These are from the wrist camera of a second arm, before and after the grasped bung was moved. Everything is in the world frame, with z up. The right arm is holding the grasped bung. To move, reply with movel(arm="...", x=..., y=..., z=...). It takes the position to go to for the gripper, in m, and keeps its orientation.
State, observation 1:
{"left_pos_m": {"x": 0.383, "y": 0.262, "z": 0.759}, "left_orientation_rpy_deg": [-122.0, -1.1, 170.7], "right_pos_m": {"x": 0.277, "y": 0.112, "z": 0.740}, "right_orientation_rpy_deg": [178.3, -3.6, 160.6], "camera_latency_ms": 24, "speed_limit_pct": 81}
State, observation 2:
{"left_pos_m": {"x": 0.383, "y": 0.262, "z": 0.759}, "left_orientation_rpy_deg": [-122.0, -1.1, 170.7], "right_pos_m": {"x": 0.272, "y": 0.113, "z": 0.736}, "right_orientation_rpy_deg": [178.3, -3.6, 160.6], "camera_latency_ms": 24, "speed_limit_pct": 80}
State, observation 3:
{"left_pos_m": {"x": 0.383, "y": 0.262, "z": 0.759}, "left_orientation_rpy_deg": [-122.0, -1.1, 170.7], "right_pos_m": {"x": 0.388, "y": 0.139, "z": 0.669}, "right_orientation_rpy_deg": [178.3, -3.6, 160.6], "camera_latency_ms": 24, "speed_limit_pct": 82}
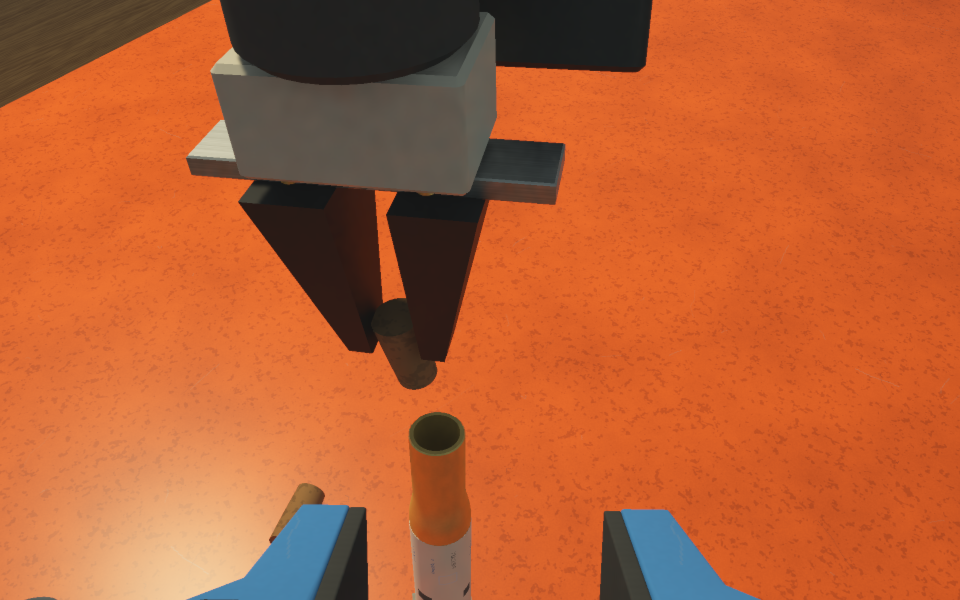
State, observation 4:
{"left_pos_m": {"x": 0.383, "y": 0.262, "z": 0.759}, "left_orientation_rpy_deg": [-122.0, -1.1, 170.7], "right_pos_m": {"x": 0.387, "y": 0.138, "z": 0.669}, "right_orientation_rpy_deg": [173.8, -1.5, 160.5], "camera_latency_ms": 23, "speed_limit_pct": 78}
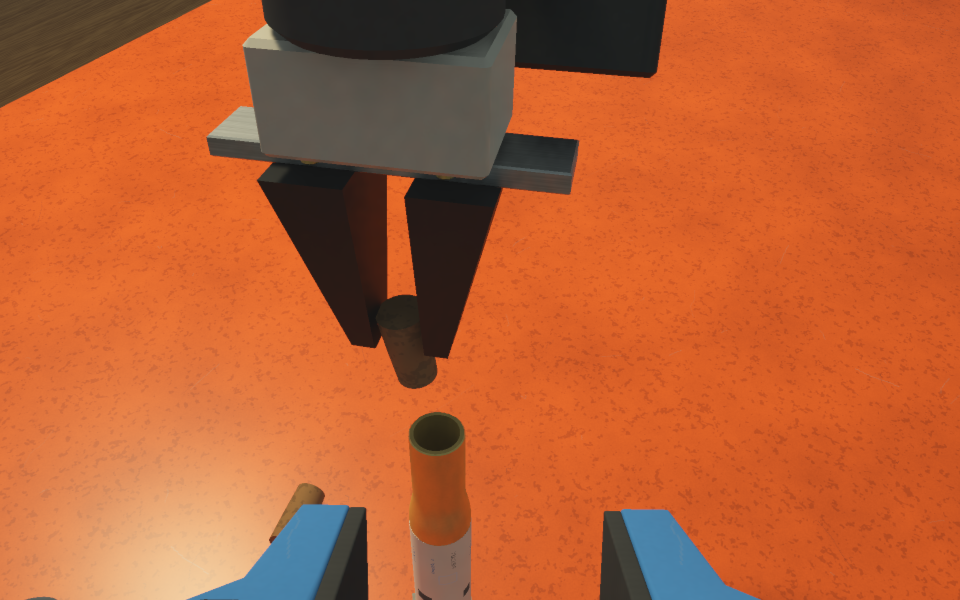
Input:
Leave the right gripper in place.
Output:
movel(arm="right", x=0.387, y=0.138, z=0.669)
